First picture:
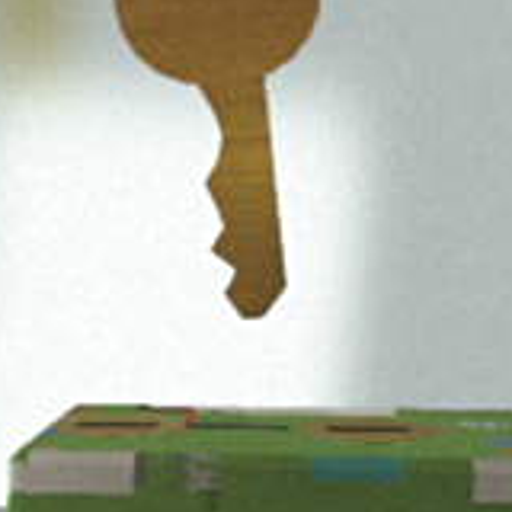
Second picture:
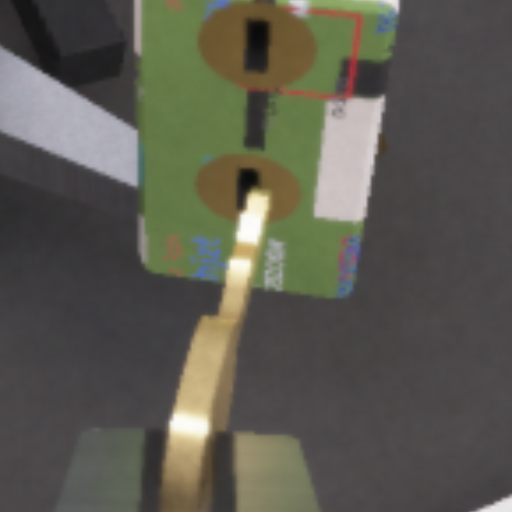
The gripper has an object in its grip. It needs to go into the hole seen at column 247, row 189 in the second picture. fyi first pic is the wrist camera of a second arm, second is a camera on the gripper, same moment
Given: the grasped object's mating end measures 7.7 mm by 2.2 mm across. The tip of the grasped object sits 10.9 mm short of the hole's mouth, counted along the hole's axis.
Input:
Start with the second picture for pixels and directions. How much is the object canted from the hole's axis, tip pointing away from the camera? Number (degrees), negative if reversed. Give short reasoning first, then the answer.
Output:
Tip at [261, 196]
30 mm back along its center line: [209, 394]
If it were straight, that would be at [225, 418]
The difference has a component of 18.0 px toward the camera
At about 5.28 px/mm, that's 18.0 / 5.28 = 3.4 mm
Its back end leans asin(3.4 / 30) = 7° that way, so its tip points away from the camera
=> +7

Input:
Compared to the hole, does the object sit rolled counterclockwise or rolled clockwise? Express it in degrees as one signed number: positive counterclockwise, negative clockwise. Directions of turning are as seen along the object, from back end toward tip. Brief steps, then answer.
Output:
Across its tip, its midline runs from [252, 195] to [270, 198]
Matched to the hole, that would run from [252, 195] to [270, 198]
So it's rolled about 0°
=> 0

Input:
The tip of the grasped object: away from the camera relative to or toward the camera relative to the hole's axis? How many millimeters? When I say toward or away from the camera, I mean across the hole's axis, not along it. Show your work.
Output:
The second picture: tip at [261, 196], hole at [247, 189]
The first picture: tip at [254, 318], hole at [367, 429]
Let g be the gap along the axis, d the offset away from the second picture's camera, and s the offset to the right in the second picture
s ≈ 1.8 mm
In the second picture it looks 0.5 mm out along the axis: 0.76 g + 0.65 d = 0.5
In the first picture it looks -11.8 mm across the axis (right is positive): 1.0 d + 0.01 s = -11.8
Solving: g = 10.8 mm, d = -11.8 mm
=> Toward, 11.8 mm

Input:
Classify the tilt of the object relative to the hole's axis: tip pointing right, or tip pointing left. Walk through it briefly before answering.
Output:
Tip at [261, 196]
30 mm back along its center line: [209, 394]
If it were straight, that would be at [225, 418]
The difference has a component of 19.3 px left
At about 10.06 px/mm, that's 19.3 / 10.06 = 1.9 mm
Its back end leans asin(1.9 / 30) = 4° that way, so its tip points right
=> Right
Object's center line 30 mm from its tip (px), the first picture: [221, 27]
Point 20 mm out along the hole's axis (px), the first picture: [369, 231]
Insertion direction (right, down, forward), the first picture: [-0.01, 1.00, 0.00]
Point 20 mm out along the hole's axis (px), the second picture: [226, 315]
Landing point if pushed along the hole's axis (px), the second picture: [272, 130]
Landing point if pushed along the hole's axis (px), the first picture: [252, 423]

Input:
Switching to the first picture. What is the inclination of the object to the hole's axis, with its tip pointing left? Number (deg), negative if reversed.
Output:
-7

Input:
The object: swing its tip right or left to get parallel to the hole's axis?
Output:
Left
